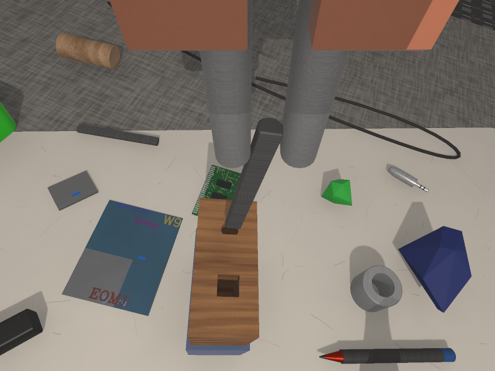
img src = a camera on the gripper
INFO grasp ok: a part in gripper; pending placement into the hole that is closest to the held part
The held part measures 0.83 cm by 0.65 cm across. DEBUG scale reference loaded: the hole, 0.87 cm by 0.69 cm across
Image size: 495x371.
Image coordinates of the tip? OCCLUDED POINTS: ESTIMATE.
(233,224)
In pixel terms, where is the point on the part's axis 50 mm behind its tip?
(254,169)
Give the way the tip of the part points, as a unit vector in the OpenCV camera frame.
[-0.19, 0.49, 0.85]
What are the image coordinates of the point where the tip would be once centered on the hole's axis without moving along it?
(231,223)
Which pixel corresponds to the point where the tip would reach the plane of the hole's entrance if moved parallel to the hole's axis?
(231,229)
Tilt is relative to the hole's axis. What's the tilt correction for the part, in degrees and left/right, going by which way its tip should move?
4° right
